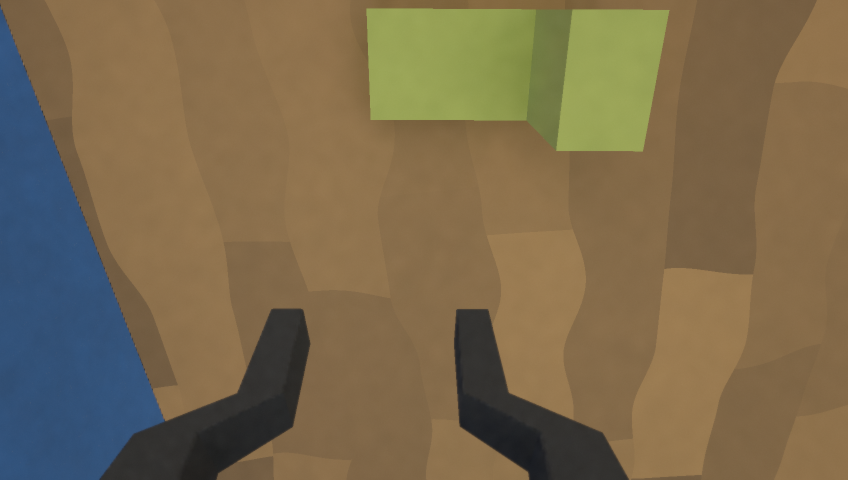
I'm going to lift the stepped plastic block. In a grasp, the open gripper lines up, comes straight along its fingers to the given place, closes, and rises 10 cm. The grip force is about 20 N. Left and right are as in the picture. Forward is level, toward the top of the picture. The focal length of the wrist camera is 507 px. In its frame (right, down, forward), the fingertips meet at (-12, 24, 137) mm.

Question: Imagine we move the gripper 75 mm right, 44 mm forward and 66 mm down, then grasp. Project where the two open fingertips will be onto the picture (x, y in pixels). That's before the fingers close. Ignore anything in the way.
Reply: (543, 115) and (655, 115)

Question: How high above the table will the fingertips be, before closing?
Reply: 74 mm

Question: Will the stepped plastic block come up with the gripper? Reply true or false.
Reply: false

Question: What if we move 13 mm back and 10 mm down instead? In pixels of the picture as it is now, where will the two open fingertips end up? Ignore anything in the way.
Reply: (318, 345) and (451, 345)
